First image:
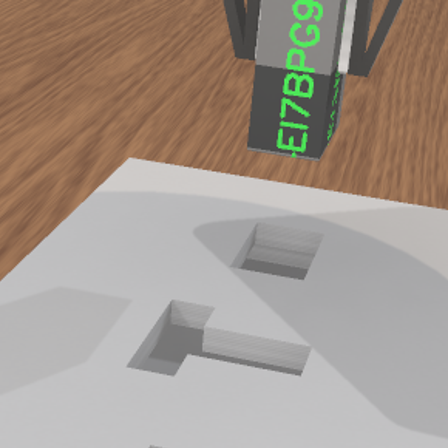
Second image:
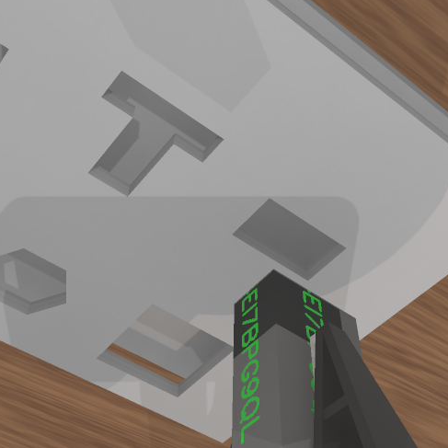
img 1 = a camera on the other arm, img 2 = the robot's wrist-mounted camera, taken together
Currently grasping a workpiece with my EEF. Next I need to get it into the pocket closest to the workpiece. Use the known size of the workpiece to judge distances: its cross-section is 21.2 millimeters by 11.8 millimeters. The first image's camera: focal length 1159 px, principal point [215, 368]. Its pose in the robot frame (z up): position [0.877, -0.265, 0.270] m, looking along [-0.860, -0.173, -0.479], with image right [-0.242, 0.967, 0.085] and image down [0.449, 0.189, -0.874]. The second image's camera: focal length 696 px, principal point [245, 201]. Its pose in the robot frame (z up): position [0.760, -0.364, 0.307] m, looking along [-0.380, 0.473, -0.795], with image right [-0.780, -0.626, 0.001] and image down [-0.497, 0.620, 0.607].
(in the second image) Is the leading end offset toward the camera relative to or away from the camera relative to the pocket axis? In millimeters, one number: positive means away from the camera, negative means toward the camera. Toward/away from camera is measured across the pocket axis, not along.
0
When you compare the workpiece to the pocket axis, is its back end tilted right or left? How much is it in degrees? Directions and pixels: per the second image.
0°
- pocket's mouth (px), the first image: [279, 249]
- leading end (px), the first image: [294, 137]
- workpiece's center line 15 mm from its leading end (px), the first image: [305, 47]
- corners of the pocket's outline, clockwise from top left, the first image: [257, 222], [325, 233], [303, 280], [229, 266]
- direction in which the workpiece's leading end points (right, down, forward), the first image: [-0.08, 0.87, 0.48]
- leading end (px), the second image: [295, 310]
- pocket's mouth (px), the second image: [289, 241]
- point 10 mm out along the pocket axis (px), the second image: [292, 272]
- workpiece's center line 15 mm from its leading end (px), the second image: [300, 371]
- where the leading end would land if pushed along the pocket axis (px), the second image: [290, 242]
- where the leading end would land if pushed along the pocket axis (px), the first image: [281, 249]
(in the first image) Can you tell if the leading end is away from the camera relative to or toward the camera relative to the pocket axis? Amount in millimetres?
0 mm
